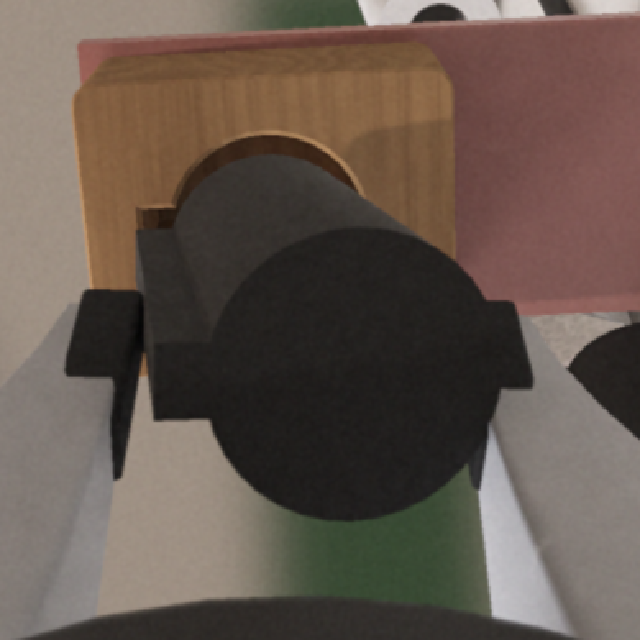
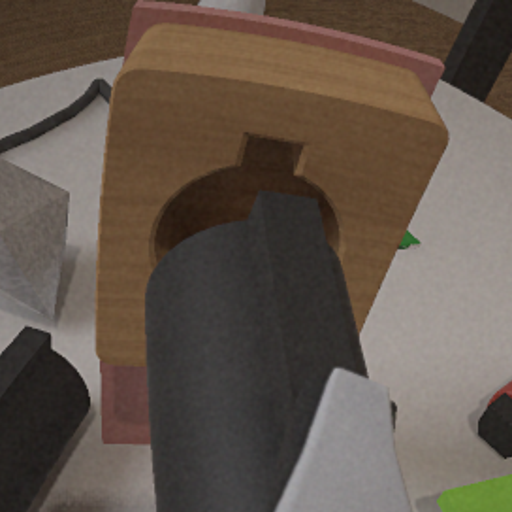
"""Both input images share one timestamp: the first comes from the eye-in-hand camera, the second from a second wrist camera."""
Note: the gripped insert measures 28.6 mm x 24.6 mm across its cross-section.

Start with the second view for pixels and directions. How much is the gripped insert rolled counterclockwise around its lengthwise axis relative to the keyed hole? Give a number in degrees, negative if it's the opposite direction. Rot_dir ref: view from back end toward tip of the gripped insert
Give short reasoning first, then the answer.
Across its tip, its midline runs from [146, 287] to [334, 301]
Matched to the keyed hole, that would run from [146, 293] to [337, 296]
So it's rolled about 5° clockwise
Final answer: -5
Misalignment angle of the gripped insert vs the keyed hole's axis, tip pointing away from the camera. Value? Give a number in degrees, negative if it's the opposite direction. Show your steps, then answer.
Tip at [244, 293]
20 mm back along its center line: [264, 431]
If it were straight, that would be at [245, 414]
The difference has a component of 21.5 px farther from the camera
At about 6.09 px/mm, that's 21.5 / 6.09 = 3.5 mm
Its back end leans asin(3.5 / 20) = 10° that way, so its tip points closer to the camera
Final answer: -10
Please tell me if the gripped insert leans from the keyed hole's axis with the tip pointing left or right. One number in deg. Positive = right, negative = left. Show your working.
Tip at [244, 293]
20 mm back along its center line: [264, 431]
If it were straight, that would be at [245, 414]
The difference has a component of 18.6 px right
At about 9.44 px/mm, that's 18.6 / 9.44 = 2.0 mm
Its back end leans asin(2.0 / 20) = 6° that way, so its tip points left
Final answer: -6
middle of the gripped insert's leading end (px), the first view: [269, 254]
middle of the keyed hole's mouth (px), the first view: [269, 229]
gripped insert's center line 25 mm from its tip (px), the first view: [302, 301]
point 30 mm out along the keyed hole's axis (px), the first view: [265, 316]
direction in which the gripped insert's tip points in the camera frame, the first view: [-0.16, -0.16, 0.97]
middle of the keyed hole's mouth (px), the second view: [246, 249]
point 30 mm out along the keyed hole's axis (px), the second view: [247, 417]
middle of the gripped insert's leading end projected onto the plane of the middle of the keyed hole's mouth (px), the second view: [245, 250]
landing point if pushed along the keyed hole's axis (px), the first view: [270, 230]
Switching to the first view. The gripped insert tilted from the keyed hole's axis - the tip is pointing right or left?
left
